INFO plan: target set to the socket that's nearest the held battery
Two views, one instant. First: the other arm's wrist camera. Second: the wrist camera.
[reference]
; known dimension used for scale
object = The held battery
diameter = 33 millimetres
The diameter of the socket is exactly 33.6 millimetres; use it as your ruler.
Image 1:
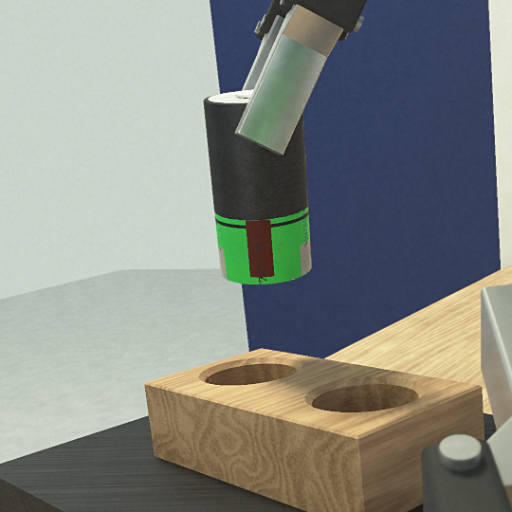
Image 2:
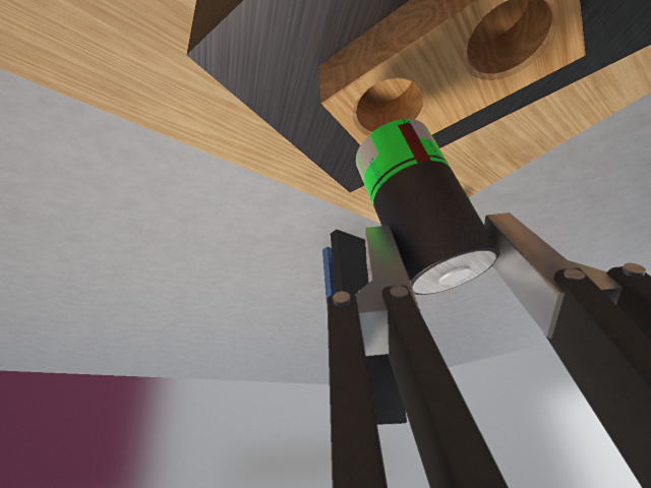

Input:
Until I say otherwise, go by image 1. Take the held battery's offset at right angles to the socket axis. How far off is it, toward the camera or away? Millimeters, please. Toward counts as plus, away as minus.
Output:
-7 mm
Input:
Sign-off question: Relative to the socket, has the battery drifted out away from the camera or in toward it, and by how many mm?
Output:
Out away from the camera, 7 mm
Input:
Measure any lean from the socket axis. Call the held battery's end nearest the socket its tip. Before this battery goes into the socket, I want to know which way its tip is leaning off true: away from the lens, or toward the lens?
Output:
Away from the lens
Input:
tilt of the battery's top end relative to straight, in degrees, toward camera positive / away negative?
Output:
+11°
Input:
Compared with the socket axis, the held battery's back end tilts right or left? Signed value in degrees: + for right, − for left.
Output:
+1
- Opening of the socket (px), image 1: (250, 370)
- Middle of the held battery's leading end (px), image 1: (266, 269)
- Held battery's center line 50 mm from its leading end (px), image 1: (255, 129)
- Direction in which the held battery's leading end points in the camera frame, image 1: [0.06, 0.92, 0.40]
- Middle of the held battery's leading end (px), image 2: (392, 149)
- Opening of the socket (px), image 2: (390, 110)
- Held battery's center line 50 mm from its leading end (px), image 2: (440, 247)
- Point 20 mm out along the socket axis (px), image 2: (397, 140)
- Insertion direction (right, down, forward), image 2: [-0.08, -0.87, 0.49]
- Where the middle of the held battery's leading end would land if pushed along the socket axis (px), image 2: (380, 95)
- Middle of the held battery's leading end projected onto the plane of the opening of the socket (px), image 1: (276, 363)
